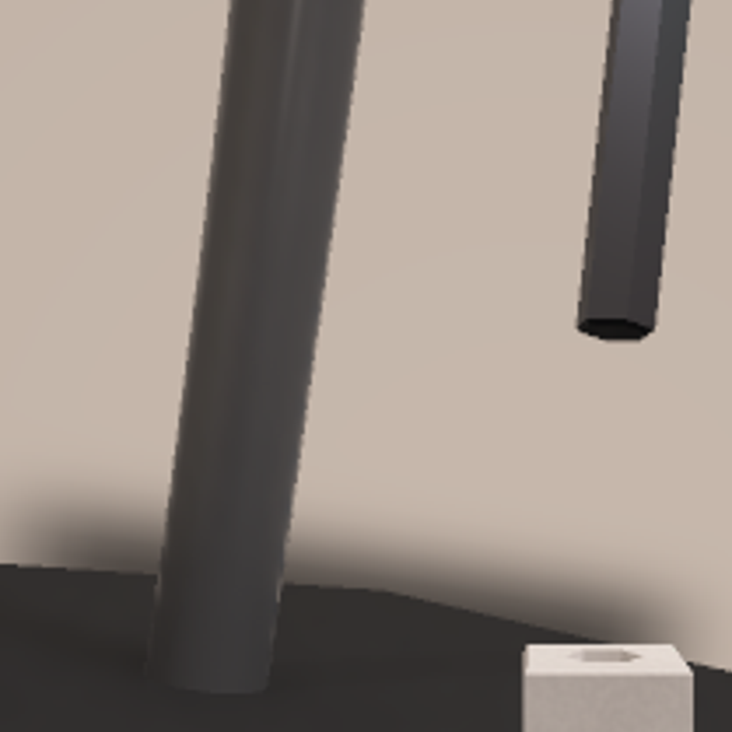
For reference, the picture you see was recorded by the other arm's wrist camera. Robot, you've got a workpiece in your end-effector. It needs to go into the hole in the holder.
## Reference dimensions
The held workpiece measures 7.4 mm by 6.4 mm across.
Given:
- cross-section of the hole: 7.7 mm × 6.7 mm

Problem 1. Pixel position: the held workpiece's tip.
(614, 333)

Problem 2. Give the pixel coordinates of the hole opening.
(603, 656)

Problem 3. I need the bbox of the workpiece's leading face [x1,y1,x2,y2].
[581, 324, 647, 341]

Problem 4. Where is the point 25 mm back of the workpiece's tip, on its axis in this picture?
(644, 58)

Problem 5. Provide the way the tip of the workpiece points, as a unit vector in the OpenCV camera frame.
[-0.11, 0.99, -0.02]

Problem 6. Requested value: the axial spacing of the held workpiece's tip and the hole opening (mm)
30.5 mm

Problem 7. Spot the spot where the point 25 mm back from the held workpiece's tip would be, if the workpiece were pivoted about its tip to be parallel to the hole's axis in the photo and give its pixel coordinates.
(617, 40)

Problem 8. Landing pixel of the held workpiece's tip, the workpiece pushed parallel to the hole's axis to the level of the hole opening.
(611, 668)

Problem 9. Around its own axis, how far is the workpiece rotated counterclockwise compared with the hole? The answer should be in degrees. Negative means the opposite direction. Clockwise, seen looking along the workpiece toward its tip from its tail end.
-18.4

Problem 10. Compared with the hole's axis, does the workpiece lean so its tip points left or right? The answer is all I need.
left

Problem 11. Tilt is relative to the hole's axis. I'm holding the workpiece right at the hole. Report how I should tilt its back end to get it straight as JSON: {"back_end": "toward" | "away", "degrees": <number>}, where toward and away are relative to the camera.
{"back_end": "toward", "degrees": 8.2}

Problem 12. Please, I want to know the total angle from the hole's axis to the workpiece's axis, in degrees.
10.0°
